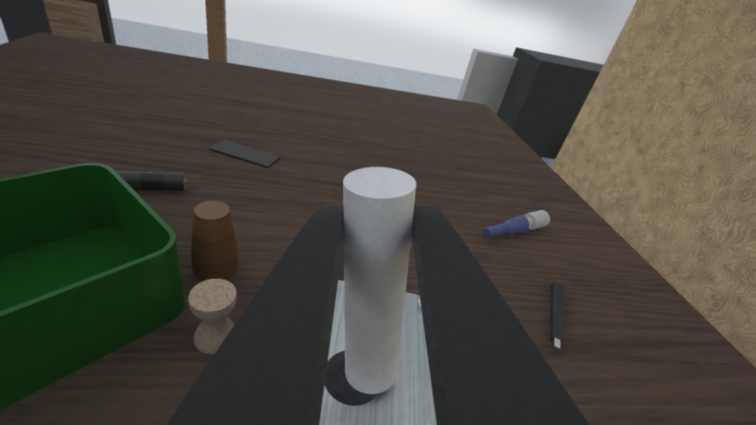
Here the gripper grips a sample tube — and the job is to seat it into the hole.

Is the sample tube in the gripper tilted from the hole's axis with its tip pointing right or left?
Right
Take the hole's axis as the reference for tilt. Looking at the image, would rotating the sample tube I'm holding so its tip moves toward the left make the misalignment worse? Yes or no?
No
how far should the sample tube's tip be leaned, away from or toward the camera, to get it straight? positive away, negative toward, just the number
+2.2°
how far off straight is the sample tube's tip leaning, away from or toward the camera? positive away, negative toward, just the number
-2.2°
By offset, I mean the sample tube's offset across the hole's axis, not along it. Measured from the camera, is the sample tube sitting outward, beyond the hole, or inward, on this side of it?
Outward
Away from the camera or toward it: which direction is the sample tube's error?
Away from the camera.
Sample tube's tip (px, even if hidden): (371, 371)
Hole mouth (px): (353, 376)
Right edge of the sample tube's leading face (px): (394, 376)
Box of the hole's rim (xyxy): [323, 349, 382, 405]
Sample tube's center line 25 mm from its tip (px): (373, 317)
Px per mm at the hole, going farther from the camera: 2.8
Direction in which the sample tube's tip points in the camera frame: [-0.04, 0.86, 0.50]
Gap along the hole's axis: 1.5 mm
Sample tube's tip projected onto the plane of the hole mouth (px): (370, 374)
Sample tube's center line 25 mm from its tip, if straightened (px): (386, 323)
